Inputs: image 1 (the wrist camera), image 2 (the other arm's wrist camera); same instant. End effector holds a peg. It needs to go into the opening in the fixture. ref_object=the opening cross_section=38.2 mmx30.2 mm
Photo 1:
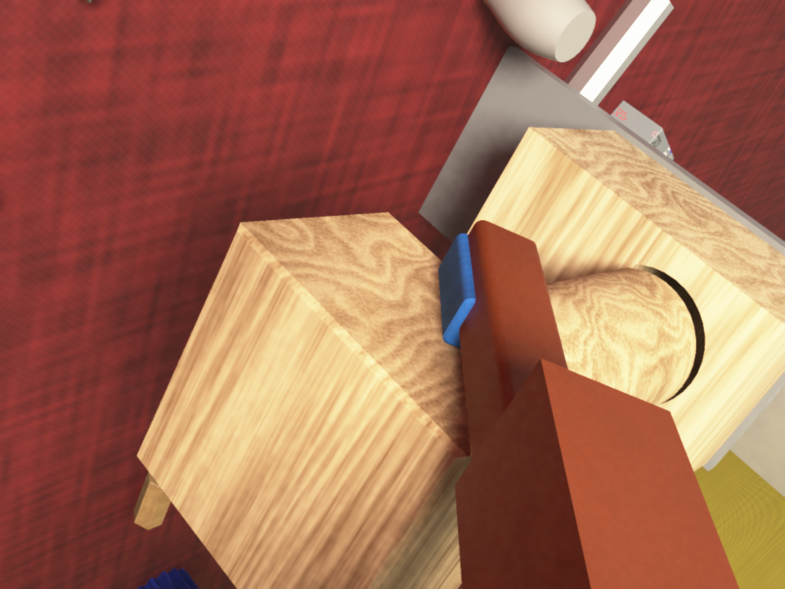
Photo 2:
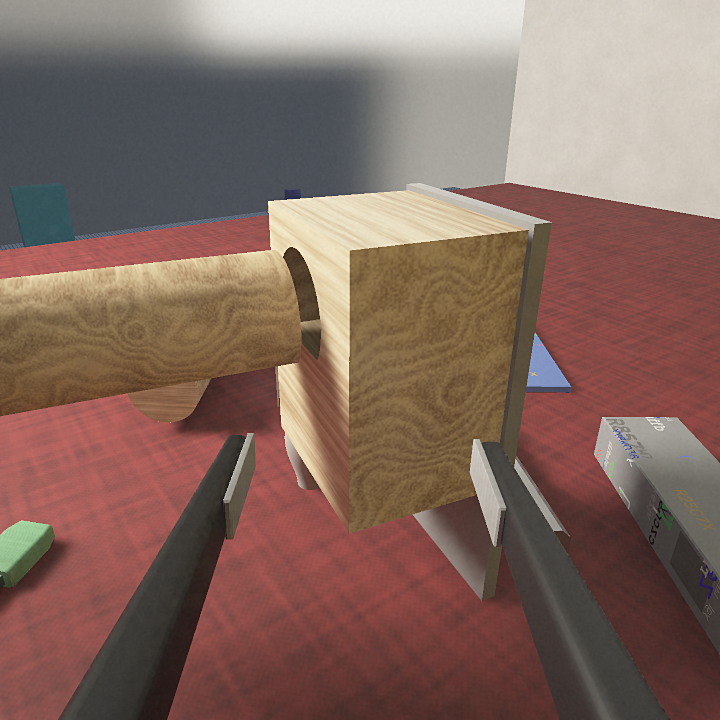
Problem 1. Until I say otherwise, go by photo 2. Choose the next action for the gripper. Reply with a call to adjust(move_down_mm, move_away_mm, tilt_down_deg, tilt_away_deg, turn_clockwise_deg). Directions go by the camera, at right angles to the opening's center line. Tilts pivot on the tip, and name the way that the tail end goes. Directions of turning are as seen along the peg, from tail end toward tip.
adjust(0.1, 0.0, 0, 0, 0)
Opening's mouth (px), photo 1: (634,335)
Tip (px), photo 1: (625,338)
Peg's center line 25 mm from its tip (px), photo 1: (580,354)
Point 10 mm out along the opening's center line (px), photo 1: (617,341)
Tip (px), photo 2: (281,311)
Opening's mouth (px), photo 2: (298,309)
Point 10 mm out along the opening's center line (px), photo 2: (267,313)
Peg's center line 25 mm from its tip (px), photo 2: (199,323)
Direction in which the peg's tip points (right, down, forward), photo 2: [0.92, -0.17, 0.36]
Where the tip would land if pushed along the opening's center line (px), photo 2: (298,308)
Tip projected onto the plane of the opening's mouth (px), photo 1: (634,335)
